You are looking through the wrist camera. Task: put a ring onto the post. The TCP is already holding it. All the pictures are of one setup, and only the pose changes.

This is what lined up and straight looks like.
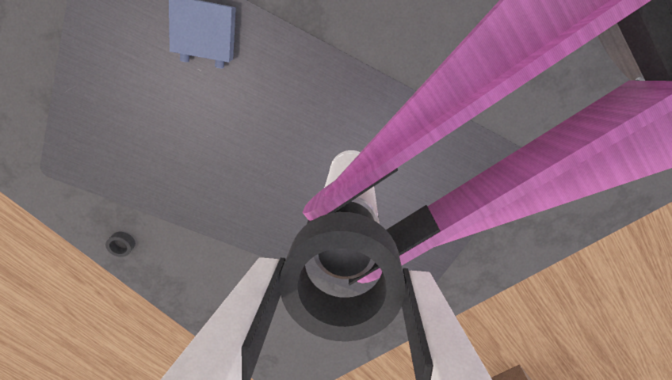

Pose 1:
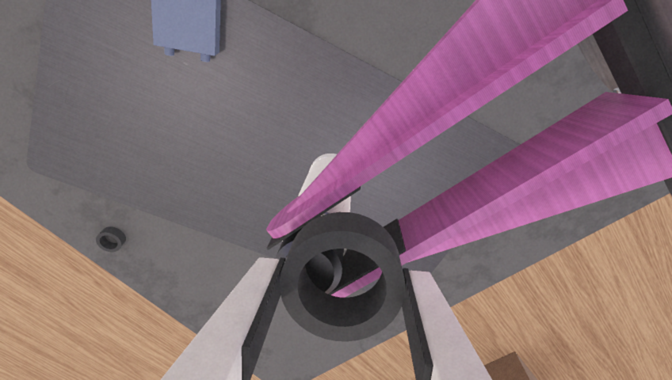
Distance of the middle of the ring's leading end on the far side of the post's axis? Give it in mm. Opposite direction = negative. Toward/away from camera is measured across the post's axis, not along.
-5.4

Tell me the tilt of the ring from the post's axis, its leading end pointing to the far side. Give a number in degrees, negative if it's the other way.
1.9

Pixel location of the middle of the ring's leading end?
(343, 263)

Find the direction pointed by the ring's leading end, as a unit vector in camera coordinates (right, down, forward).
[0.06, -0.29, 0.95]

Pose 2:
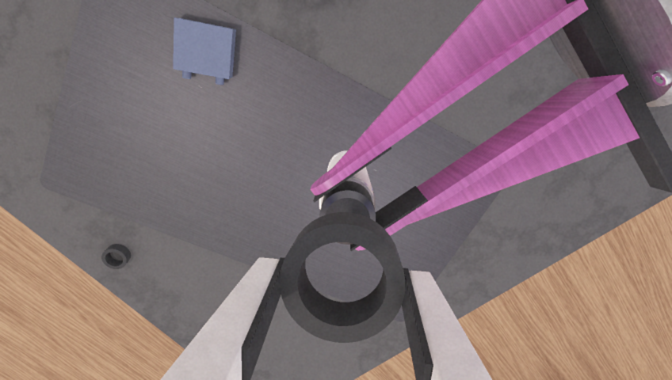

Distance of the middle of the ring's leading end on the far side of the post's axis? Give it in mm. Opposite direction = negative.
4.6

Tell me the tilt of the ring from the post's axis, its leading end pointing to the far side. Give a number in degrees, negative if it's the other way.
4.0

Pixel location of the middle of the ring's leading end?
(344, 265)

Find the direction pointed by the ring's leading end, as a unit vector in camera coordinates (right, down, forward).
[0.06, -0.16, 0.98]

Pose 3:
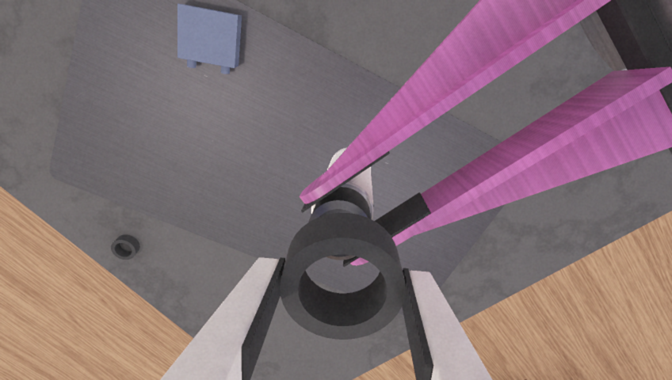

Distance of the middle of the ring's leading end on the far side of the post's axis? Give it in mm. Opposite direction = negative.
3.1

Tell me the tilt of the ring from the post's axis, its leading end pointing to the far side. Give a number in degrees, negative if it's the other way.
-7.7

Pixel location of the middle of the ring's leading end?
(342, 261)

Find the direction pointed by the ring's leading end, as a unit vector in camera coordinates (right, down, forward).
[0.02, -0.40, 0.92]

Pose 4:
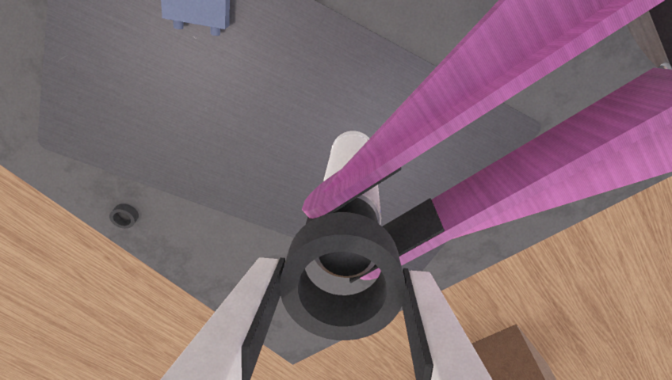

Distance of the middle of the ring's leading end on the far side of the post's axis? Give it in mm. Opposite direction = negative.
0.6

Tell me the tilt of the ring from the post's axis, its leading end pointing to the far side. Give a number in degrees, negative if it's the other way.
2.5

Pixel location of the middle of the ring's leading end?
(343, 262)

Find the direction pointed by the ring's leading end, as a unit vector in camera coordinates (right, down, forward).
[0.03, -0.35, 0.94]

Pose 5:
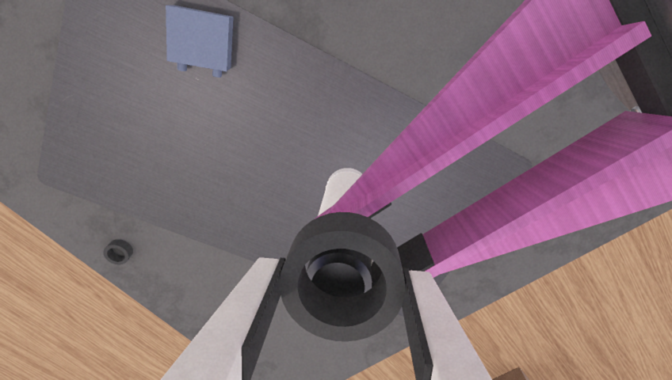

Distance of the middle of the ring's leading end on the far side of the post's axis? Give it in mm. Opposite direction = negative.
-8.7

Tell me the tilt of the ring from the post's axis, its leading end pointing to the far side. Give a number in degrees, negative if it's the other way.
0.0

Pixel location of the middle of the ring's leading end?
(343, 263)

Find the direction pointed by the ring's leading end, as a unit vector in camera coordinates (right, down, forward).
[0.06, -0.29, 0.95]
